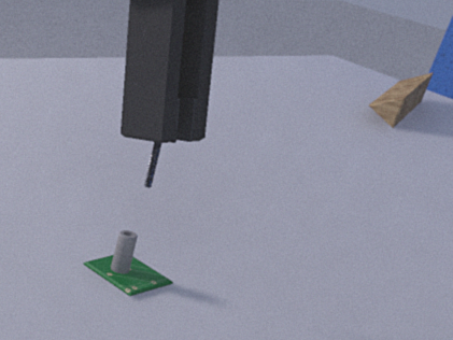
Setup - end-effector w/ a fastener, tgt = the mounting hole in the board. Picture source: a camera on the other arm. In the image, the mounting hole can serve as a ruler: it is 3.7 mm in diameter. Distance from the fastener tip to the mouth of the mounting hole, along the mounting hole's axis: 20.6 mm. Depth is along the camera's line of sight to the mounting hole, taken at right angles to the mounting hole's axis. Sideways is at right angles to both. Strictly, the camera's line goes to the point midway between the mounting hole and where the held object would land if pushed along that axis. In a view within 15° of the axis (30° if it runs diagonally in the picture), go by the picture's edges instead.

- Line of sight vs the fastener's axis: 67°
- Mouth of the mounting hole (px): (128,234)
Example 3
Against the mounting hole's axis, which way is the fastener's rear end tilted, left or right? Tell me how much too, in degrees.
0°
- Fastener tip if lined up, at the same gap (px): (140,184)
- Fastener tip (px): (147,186)
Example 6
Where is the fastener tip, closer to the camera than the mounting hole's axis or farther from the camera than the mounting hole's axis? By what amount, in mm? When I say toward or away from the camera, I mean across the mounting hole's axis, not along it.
Closer, 0.9 mm
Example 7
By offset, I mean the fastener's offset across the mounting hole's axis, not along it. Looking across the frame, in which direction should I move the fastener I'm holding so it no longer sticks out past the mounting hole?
To the left.
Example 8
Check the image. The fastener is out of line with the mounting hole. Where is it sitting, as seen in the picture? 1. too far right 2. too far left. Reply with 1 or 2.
1
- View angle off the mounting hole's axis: 65°
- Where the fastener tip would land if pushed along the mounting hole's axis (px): (135,236)
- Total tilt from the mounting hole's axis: 1°
